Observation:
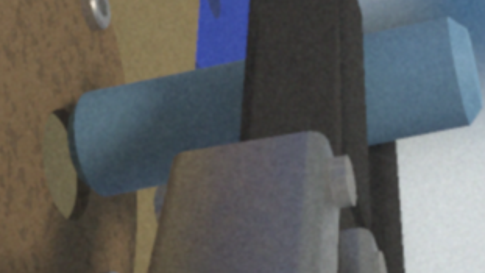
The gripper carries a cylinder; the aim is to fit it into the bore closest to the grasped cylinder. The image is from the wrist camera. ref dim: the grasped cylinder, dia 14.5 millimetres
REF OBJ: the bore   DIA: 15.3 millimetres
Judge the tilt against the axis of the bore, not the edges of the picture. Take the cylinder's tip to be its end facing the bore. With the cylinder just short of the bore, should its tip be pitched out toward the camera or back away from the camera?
Out toward the camera
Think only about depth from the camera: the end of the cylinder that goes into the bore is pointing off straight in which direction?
Away from the camera
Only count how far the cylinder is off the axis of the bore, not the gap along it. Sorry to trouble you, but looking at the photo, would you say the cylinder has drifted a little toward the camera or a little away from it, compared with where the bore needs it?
away
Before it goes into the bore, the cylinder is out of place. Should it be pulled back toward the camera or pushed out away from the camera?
Pulled back
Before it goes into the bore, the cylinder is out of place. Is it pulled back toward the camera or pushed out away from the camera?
Pushed out
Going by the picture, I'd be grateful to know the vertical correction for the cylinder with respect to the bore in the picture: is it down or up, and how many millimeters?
Down, 1.9 mm
